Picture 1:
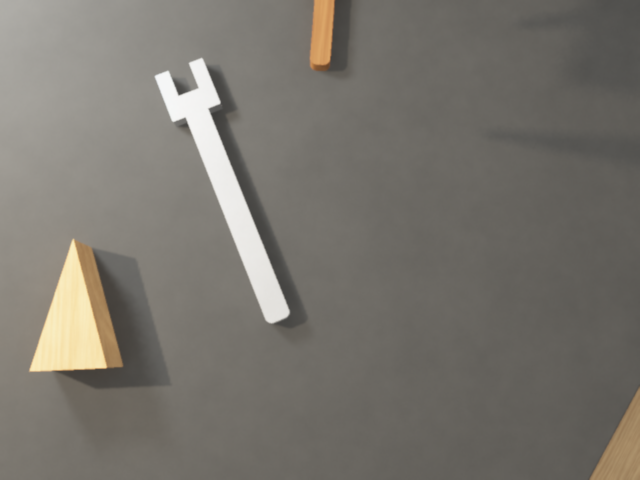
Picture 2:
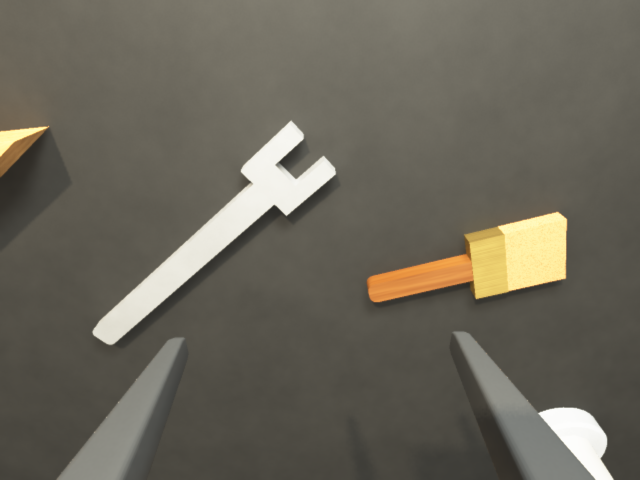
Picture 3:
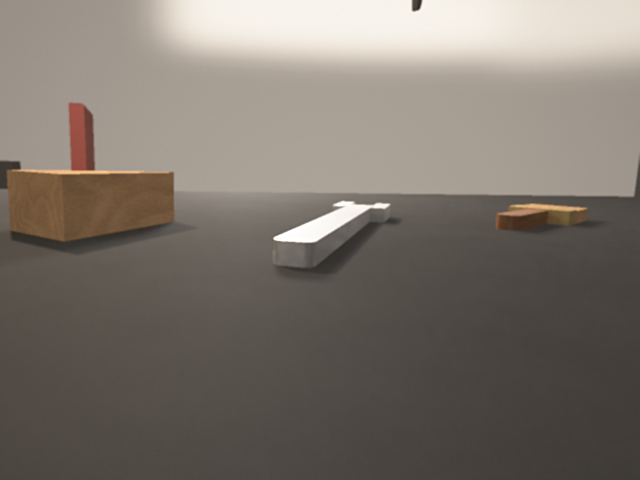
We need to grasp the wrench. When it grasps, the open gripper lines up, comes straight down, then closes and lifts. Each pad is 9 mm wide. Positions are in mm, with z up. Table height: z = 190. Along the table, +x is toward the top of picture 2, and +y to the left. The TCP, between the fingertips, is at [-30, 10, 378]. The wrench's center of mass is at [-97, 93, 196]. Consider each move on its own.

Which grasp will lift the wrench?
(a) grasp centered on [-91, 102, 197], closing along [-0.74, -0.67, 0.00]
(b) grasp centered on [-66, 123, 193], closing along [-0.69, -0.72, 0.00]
(a)
